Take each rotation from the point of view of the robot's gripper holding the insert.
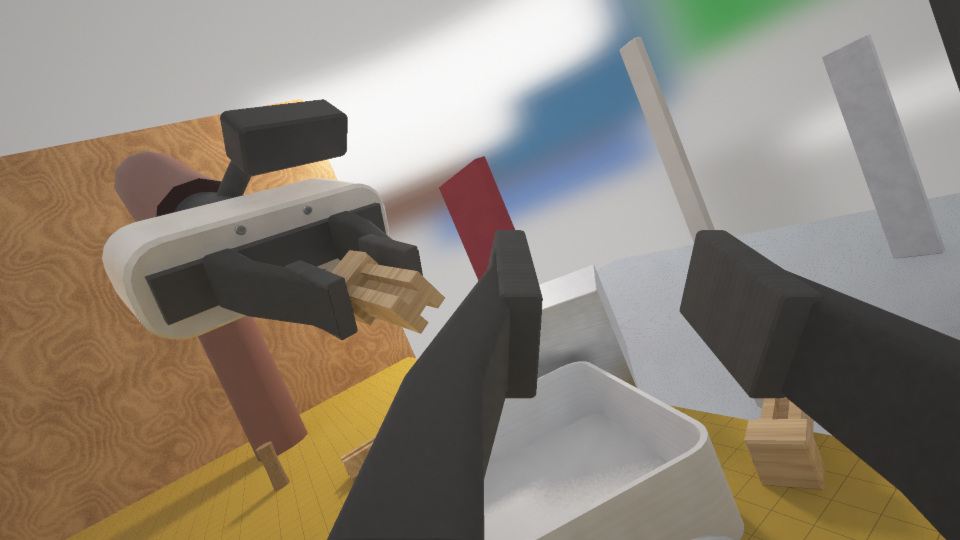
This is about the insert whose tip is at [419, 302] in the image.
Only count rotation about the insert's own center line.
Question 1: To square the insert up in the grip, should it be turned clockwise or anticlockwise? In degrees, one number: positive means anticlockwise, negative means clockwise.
30.7
